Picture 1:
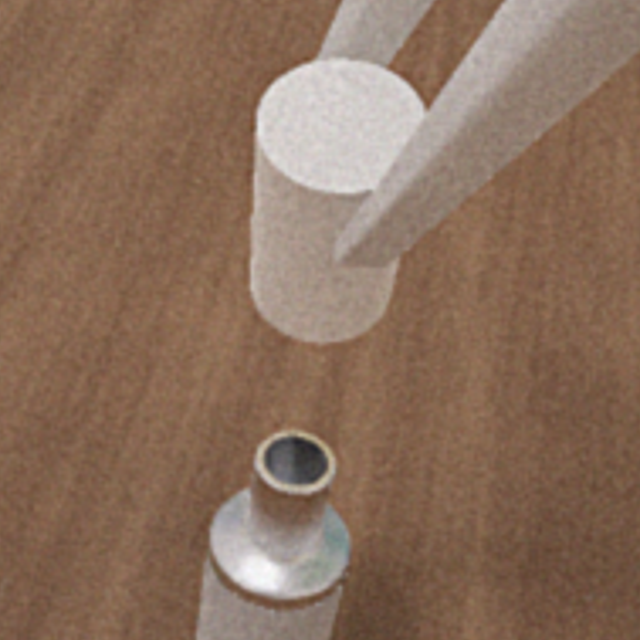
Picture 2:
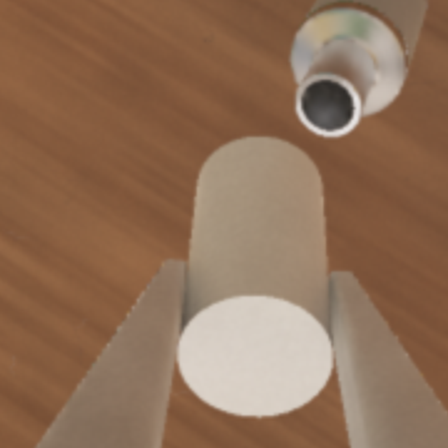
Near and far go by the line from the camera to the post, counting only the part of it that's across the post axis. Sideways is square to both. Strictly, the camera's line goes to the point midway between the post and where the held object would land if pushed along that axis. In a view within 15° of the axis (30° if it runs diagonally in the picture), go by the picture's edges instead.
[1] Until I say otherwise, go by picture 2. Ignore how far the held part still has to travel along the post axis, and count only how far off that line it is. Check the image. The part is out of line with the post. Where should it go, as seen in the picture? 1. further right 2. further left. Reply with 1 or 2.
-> 1
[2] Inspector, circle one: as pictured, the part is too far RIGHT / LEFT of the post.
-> Left
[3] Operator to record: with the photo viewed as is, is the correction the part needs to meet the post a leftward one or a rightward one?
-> Rightward
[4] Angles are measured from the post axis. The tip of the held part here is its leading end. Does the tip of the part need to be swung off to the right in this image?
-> Yes.
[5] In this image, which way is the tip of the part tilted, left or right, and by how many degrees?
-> Left, 16 degrees
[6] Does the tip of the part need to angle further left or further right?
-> Further right
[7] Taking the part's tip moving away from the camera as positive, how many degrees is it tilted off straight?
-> -2°
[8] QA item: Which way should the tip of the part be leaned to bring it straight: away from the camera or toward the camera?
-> The tip should be leaned 2° away from the camera.
